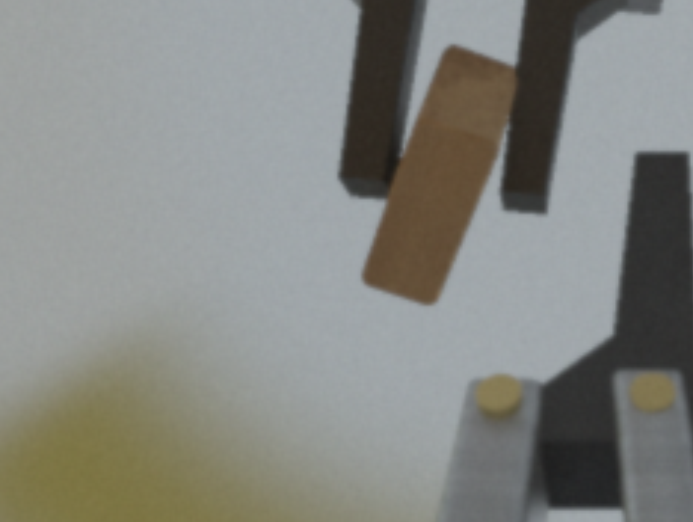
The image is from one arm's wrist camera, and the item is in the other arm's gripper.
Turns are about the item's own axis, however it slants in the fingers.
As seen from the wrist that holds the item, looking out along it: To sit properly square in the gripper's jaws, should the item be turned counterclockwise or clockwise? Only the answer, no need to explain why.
Clockwise
